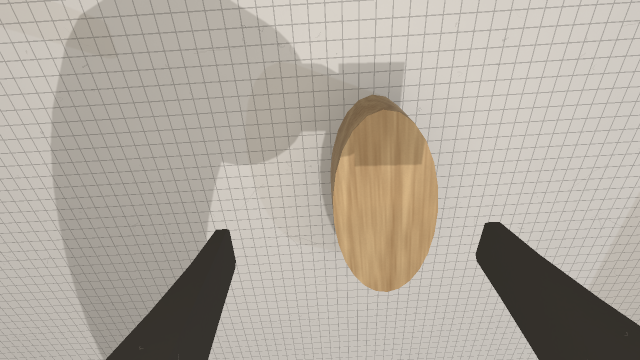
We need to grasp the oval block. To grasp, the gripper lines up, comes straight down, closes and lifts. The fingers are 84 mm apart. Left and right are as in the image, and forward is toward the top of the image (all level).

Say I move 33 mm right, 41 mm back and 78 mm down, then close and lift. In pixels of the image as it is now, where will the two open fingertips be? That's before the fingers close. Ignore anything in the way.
(324, 212) and (455, 209)

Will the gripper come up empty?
No.

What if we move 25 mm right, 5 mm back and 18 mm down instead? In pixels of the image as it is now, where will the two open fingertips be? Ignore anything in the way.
(308, 224) and (517, 219)

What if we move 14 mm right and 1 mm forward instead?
(273, 242) and (521, 236)

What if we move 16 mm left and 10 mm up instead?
(172, 268) and (445, 261)

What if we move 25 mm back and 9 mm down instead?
(246, 277) and (453, 272)
